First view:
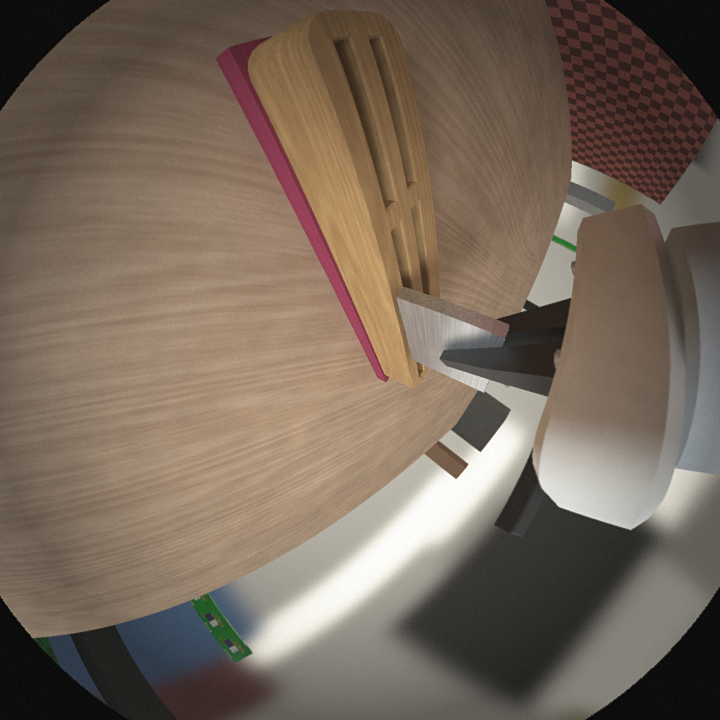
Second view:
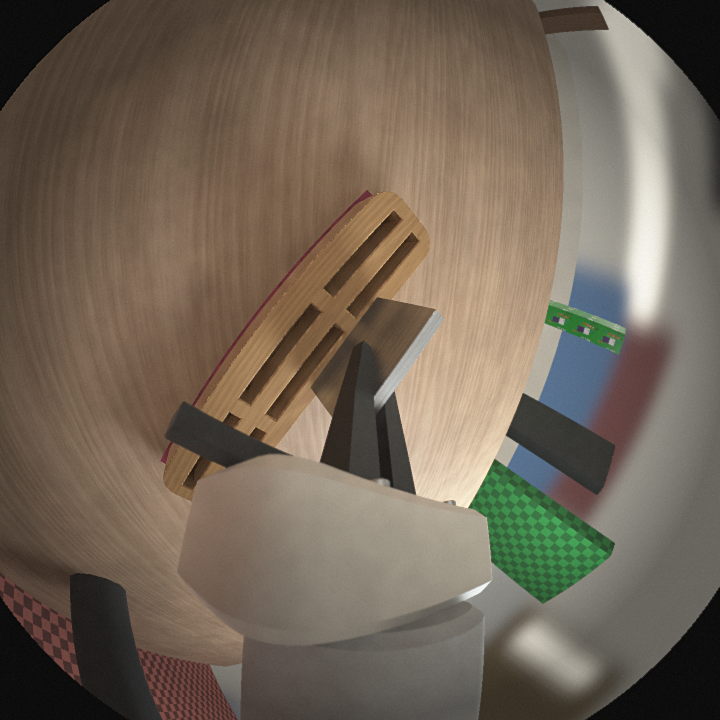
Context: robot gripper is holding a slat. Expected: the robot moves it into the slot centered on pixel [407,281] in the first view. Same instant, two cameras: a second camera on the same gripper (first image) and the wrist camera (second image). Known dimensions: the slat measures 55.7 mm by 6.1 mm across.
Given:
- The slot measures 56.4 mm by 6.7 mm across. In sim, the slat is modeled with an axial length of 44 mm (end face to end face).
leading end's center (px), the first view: [408, 329]
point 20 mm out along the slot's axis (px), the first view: [451, 295]
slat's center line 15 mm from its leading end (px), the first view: [436, 340]
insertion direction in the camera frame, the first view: [-0.79, -0.38, 0.48]
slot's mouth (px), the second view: [304, 373]
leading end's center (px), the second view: [347, 344]
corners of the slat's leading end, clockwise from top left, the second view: [376, 297], [384, 304], [319, 392], [310, 387]
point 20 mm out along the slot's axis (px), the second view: [316, 390]
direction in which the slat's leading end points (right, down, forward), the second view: [-0.42, -0.27, 0.86]
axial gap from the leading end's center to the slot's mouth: 2 mm
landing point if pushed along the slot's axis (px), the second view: [346, 344]
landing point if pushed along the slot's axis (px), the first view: [405, 328]
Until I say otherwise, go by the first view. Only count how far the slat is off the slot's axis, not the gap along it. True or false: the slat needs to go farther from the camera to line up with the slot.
False
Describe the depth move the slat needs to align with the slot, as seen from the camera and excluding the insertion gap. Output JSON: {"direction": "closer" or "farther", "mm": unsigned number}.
{"direction": "closer", "mm": 16}
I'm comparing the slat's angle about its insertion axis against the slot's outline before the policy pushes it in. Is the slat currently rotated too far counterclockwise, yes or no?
Yes.
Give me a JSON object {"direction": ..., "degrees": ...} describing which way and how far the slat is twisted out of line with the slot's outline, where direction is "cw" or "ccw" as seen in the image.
{"direction": "ccw", "degrees": 2.1}
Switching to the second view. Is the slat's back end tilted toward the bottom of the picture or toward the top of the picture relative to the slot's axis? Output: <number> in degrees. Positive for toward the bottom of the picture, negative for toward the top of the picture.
0.0
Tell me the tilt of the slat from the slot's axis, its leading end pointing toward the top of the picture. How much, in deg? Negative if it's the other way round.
0.0
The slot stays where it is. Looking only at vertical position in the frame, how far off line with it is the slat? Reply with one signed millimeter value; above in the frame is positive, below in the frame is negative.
+12 mm
